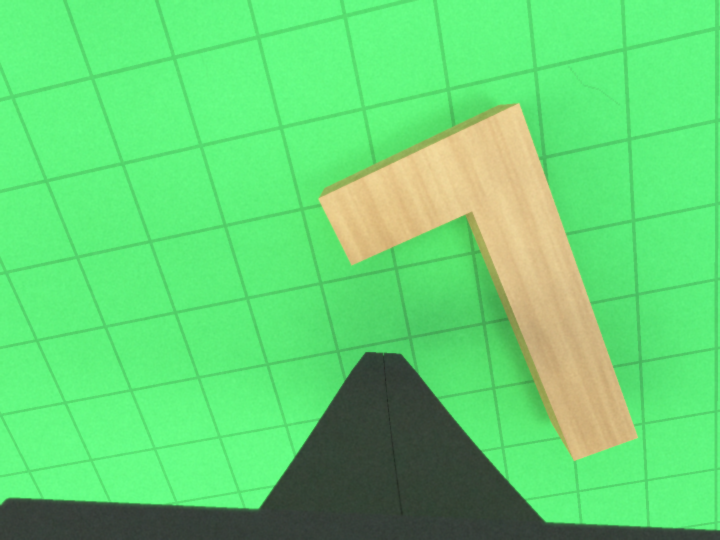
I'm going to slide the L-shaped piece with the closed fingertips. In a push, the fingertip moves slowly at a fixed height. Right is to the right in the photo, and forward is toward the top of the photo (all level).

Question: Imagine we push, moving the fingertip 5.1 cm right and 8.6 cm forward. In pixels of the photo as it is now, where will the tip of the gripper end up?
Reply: (587, 57)

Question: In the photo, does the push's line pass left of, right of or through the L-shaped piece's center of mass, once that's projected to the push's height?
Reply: Left of it

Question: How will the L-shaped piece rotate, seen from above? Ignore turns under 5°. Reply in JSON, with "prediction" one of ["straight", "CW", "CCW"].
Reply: {"prediction": "CW"}
